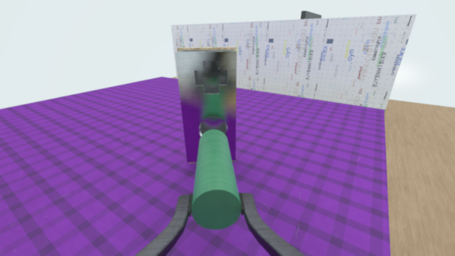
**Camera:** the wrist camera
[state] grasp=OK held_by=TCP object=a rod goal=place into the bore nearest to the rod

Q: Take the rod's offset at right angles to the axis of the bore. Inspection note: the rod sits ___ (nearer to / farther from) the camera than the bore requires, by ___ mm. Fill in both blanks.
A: Farther from, 3.2 mm
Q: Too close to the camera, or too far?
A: Too far.
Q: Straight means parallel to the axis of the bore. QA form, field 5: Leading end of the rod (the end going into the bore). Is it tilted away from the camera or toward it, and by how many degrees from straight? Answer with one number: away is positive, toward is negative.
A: 5°
